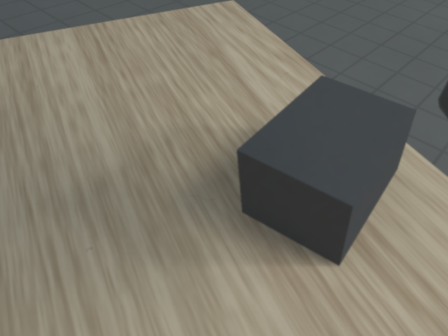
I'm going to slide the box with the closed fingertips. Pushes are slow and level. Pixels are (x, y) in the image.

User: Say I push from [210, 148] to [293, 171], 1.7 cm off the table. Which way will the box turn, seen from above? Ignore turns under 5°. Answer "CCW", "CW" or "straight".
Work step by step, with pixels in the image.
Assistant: In the image, it goes mostly right.
The center of mass is at [329, 161]. Projected to the push's height, it's at [328, 165].
The push's line passes below the center of mass.
Pushing right, below the center of mass, turns it counterclockwise.
Answer: CCW
